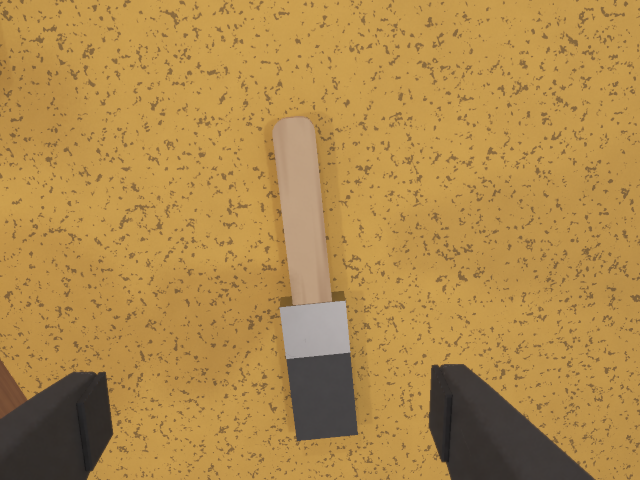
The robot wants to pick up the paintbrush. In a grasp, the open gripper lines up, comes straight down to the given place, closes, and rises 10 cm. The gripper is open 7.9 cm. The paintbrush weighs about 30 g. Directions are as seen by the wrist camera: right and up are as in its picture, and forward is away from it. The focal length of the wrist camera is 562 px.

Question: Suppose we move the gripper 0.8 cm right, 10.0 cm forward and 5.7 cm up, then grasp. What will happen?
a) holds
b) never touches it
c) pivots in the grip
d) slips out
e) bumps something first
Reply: b
